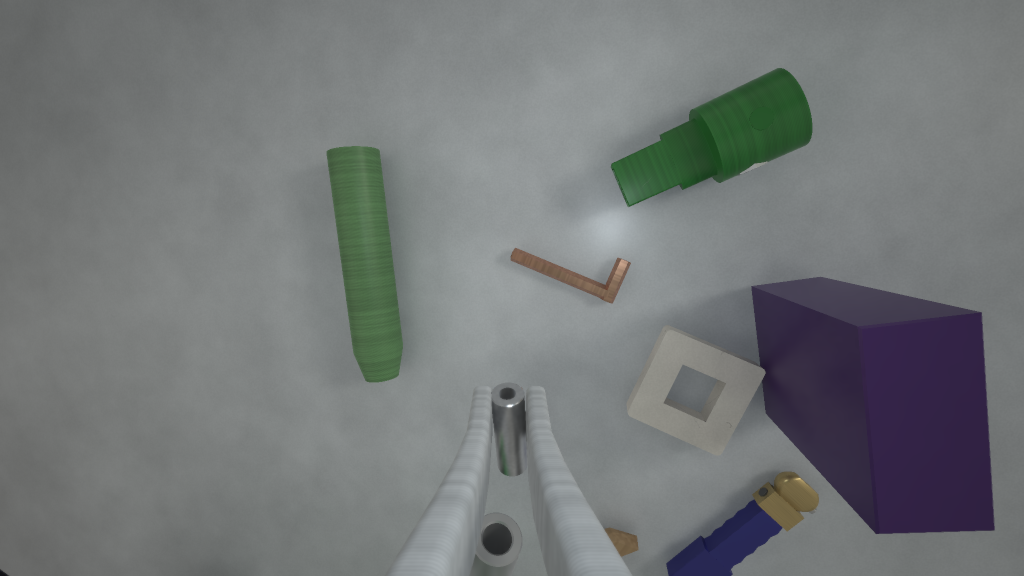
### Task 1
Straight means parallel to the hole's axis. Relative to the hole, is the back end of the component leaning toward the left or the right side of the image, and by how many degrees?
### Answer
Toward the left side, 13 degrees

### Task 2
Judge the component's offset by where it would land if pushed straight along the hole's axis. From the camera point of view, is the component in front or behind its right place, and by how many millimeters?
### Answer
Behind, 4.8 mm

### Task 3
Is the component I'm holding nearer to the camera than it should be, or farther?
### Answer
It's farther than it should be.

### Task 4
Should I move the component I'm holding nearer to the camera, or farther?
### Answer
I should move it nearer.

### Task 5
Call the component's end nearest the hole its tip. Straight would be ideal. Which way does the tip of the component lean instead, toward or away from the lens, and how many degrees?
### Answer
Toward the lens, 3°

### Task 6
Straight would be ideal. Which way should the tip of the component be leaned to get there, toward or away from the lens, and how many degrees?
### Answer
Away from the lens, 3°

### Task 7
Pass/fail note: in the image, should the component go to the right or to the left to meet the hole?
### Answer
To the right

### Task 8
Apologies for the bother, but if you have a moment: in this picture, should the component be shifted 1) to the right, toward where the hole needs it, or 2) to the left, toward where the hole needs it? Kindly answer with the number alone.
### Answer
1

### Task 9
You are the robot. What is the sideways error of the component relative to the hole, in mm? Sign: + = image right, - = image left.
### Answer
-1.6 mm
